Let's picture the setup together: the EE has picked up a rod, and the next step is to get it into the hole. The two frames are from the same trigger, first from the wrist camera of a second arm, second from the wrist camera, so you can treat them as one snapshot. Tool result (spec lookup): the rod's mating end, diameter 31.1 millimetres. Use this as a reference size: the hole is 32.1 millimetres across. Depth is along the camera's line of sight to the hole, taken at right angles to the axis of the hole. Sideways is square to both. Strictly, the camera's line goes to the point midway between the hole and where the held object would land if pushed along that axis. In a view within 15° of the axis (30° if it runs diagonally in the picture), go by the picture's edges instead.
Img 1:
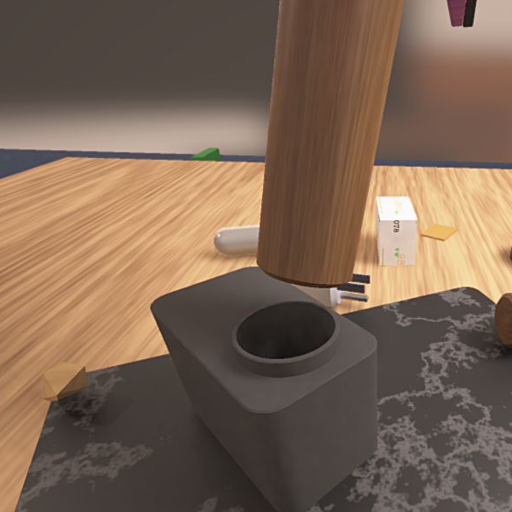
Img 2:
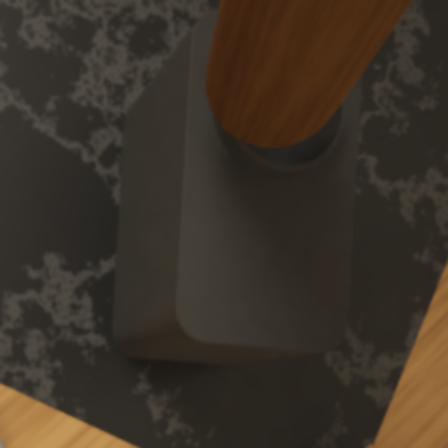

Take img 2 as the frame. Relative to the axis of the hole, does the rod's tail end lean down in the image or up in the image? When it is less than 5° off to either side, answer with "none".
Up
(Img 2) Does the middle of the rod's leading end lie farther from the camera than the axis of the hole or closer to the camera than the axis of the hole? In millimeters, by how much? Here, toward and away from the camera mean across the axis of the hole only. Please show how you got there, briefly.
Img 2: tip at (272, 82), hole at (286, 101)
Img 1: tip at (305, 274), hole at (287, 327)
Let g be the gap along the axis, d the offset away from img 2's camera, and s the offset downward in img 2
s ≈ -5.6 mm
In img 2 it looks -0.2 mm out along the axis: 0.6 g + 0.8 d + 0.02 s = -0.2
In img 1 it looks 16.5 mm out along the axis: 0.82 g - 0.54 d + 0.18 s = 16.5
Solving: g = 14.2 mm, d = -10.8 mm
Answer: Closer, 10.8 mm
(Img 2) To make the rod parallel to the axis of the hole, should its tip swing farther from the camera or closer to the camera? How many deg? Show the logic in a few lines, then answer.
Tip at (272, 82)
30 mm back along its center line: (303, 12)
If it were straight, that would be at (354, 12)
The difference has a component of 36.3 px closer to the camera
At about 4.65 px/mm, that's 36.3 / 4.65 = 7.8 mm
Its tail end leans asin(7.8 / 30) = 15° that way, so its tip points farther from the camera
Answer: Closer, 15°
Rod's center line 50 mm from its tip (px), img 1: (328, 106)
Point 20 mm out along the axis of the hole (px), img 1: (277, 274)
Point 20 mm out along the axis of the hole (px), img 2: (333, 64)
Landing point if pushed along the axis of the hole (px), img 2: (243, 107)
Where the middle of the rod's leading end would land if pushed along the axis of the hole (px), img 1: (309, 310)
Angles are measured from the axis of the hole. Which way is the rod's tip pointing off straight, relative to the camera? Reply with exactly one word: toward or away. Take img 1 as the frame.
toward
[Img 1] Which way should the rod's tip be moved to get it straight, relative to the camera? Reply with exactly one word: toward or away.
away
